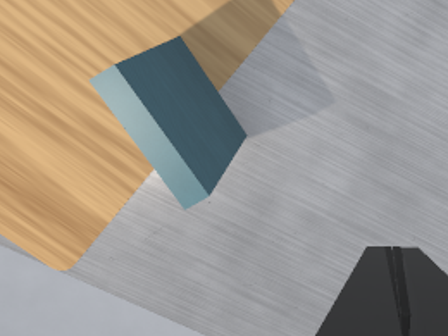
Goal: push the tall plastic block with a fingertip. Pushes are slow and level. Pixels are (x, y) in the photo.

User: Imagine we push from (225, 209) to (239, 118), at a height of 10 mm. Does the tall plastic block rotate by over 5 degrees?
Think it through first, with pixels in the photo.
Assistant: In the photo, it goes mostly up.
The center of mass is at (182, 112). Projected to the push's height, it's at (199, 97).
The push's line passes right of the center of mass.
Pushing up, right of the center of mass, turns it counterclockwise.
Answer: Yes
